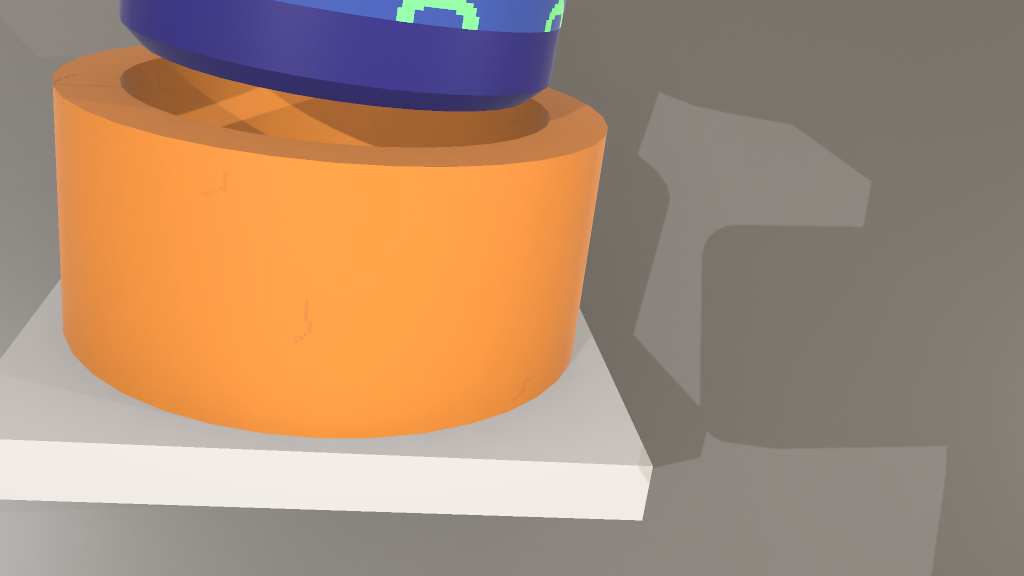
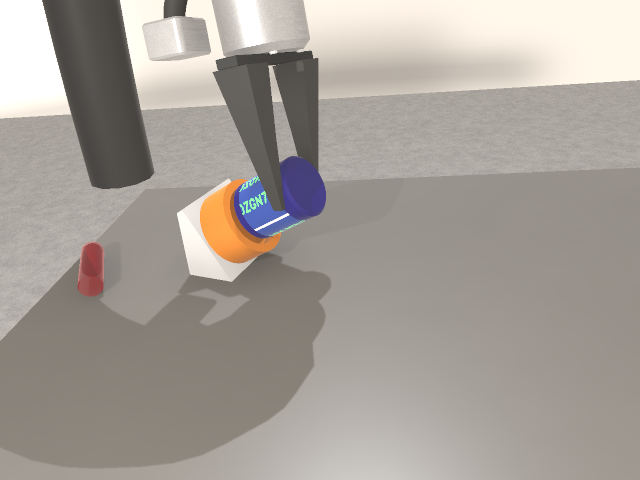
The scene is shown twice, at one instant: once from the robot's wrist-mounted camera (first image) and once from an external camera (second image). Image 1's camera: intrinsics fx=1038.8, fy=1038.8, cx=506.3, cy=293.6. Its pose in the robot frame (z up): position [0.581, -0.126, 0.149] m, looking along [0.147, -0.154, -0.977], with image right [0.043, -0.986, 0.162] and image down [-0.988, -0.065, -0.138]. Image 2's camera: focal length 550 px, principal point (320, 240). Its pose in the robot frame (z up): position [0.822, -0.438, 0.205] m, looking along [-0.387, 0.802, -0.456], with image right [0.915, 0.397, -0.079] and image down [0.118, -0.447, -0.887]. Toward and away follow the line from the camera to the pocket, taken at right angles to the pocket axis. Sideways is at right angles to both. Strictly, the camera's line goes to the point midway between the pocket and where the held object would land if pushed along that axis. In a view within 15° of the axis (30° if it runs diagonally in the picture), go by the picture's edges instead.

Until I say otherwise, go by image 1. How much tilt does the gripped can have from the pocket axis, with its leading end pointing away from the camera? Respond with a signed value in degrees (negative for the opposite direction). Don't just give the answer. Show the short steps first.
If it were straight, the gripped can would be seen about 80° from end-on
It's seen about 81° from end-on
Its tail end leans 81 - 80 = 1° away from the camera, so its leading end points toward the camera
Final answer: -1
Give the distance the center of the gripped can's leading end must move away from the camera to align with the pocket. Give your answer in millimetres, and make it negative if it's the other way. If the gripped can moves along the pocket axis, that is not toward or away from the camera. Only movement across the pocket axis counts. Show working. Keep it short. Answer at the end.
Image 1: leading end at (341, 63), pocket at (342, 91)
Image 2: leading end at (255, 211), pocket at (253, 214)
Let g be the gap along the axis, d the offset away from image 1's camera, and s the offset to the right in image 1
s ≈ -0.4 mm
In image 1 it looks 2.9 mm out along the axis: 0.98 g + 0.2 d = 2.9
In image 2 it looks -1.8 mm across the axis (down is positive): 0.99 d + 0.14 s = -1.8
Solving: g = 3.3 mm, d = -1.8 mm
Final answer: 1.8
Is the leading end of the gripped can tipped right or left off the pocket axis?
left
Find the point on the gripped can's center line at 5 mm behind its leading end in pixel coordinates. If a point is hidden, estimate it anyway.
(346, 15)
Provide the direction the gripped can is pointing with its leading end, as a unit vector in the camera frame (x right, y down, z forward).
[-0.17, 0.92, 0.35]
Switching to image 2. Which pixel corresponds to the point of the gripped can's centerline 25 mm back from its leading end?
(278, 198)
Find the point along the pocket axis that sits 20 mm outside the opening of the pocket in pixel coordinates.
(272, 204)
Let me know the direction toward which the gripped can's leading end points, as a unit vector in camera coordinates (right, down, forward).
[-0.73, 0.31, 0.60]
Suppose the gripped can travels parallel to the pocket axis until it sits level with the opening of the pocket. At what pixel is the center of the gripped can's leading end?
(252, 212)
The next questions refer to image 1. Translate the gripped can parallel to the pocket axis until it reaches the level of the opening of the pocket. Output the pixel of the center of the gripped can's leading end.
(339, 94)
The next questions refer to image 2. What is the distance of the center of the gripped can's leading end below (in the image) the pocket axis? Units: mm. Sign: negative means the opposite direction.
-1.8
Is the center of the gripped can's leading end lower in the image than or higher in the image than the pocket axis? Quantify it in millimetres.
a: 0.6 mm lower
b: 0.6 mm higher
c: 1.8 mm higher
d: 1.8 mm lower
c
